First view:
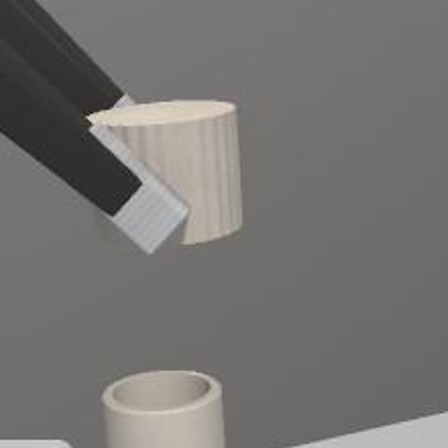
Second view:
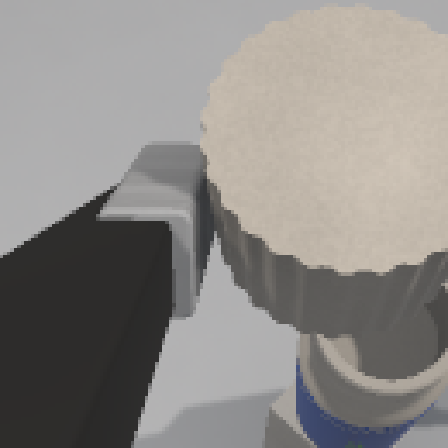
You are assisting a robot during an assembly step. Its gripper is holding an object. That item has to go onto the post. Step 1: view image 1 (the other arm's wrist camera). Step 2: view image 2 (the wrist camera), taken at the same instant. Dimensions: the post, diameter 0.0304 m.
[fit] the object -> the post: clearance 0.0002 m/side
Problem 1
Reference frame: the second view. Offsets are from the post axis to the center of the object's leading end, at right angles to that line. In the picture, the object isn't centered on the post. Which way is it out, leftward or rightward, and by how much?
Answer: Leftward, 13 mm
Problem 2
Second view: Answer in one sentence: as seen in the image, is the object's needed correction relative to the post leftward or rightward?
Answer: Its needed correction is rightward.
